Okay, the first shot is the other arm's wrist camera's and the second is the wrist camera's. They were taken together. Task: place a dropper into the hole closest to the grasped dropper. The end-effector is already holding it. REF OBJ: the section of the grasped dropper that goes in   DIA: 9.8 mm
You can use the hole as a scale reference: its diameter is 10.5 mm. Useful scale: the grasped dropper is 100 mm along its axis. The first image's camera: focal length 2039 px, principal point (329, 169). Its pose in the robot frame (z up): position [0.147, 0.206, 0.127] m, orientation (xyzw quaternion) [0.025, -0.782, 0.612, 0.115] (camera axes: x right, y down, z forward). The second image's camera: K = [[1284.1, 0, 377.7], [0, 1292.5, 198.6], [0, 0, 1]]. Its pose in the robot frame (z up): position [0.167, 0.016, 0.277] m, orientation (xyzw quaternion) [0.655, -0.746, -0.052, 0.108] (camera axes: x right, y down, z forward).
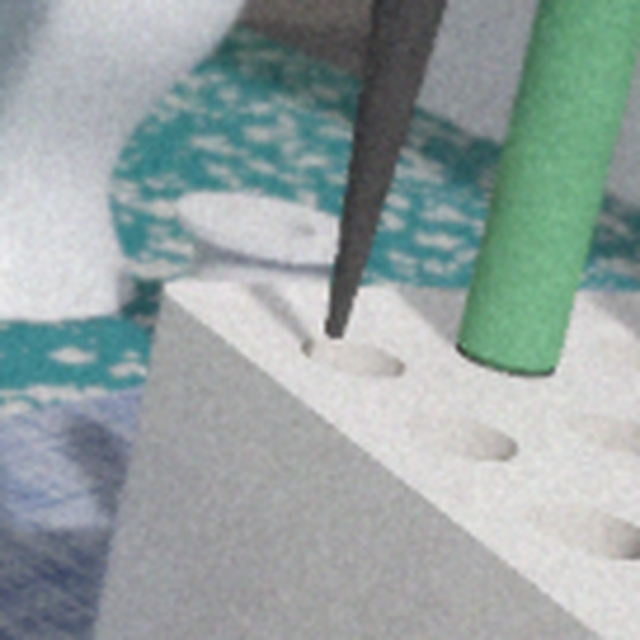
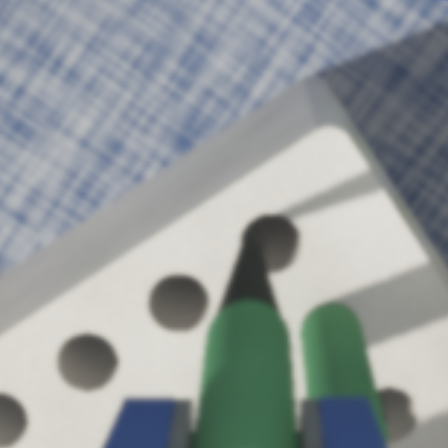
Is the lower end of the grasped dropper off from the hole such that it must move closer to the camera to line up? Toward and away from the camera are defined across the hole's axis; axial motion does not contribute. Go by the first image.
no
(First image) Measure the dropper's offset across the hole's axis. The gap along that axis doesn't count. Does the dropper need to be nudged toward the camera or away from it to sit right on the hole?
Away from it
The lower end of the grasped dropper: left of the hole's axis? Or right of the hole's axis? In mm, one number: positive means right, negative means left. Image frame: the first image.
-2.3
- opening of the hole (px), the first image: (353, 357)
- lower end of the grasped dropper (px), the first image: (333, 335)
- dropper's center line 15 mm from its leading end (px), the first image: (368, 184)
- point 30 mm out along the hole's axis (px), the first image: (422, 57)
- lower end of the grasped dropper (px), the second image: (250, 233)
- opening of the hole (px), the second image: (271, 243)
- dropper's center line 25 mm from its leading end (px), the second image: (249, 275)
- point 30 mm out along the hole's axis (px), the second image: (273, 296)
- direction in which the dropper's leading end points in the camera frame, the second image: [-0.09, -0.22, 0.97]
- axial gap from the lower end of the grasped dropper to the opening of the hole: 2.9 mm
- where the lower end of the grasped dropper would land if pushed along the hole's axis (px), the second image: (250, 229)
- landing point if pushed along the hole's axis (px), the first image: (327, 363)
